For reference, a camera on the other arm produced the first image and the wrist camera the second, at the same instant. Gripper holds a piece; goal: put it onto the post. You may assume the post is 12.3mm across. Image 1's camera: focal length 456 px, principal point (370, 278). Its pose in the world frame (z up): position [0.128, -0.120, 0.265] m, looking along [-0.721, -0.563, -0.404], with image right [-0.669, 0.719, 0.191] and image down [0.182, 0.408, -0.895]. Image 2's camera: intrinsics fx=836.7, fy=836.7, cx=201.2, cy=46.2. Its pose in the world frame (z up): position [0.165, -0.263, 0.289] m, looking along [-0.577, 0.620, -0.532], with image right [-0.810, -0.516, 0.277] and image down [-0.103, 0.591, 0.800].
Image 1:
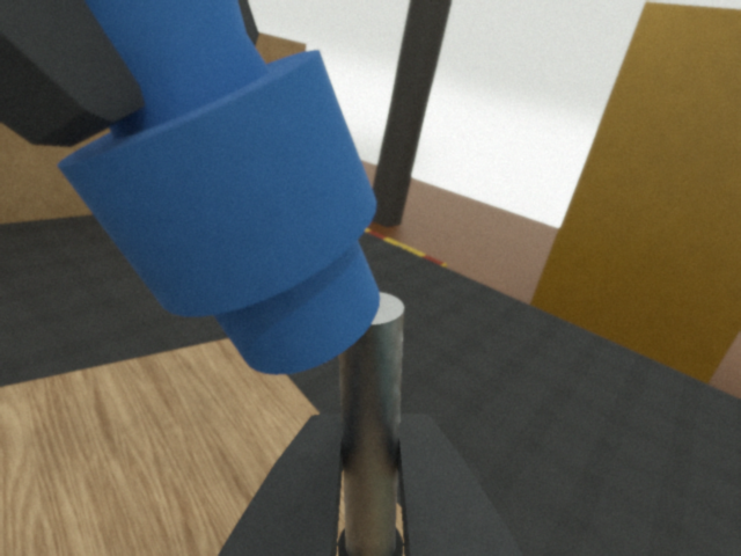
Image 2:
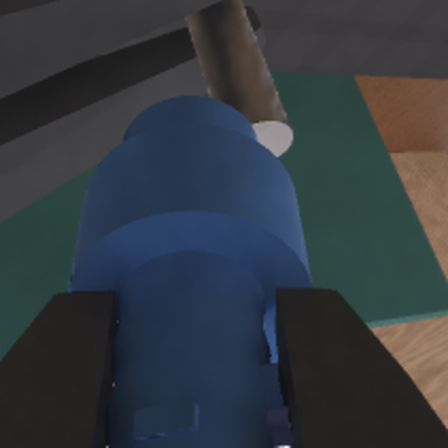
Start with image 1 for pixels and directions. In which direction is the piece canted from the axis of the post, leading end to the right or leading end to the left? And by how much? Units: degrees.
Right, 20 deg
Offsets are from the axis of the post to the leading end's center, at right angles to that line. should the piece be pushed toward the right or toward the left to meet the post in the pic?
toward the right
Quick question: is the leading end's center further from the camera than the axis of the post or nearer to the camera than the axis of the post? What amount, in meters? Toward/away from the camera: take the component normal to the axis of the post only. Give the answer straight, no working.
Nearer, 0.0111 m
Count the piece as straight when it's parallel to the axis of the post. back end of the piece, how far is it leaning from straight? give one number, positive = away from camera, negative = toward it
-6°
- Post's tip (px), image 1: (370, 306)
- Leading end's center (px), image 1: (310, 319)
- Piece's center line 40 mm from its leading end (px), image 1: (166, 53)
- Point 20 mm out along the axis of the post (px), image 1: (370, 200)
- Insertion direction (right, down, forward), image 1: [0.00, 0.90, 0.43]
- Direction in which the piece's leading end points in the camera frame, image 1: [0.33, 0.79, 0.51]
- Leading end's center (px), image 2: (190, 153)
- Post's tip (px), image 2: (260, 143)
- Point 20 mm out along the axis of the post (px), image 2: (293, 239)
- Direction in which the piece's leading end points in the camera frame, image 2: [-0.01, -0.47, 0.88]
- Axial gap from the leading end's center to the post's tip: 0.0042 m
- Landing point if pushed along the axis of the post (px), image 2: (185, 134)
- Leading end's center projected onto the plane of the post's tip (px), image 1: (312, 342)
